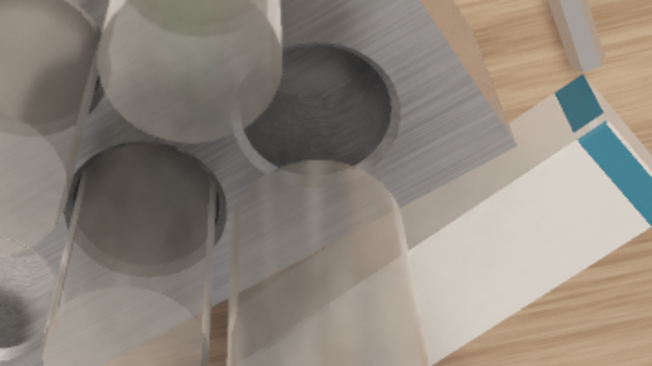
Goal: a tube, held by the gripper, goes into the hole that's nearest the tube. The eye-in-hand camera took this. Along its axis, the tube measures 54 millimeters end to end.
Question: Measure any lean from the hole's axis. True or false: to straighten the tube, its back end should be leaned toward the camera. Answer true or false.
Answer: true

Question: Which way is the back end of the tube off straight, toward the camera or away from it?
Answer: Away from the camera, by 2°.

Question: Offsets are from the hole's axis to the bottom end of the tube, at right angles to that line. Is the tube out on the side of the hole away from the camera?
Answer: No

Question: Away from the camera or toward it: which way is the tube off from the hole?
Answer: toward

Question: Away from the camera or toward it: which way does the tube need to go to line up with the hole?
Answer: away

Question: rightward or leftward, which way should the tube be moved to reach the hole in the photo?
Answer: rightward
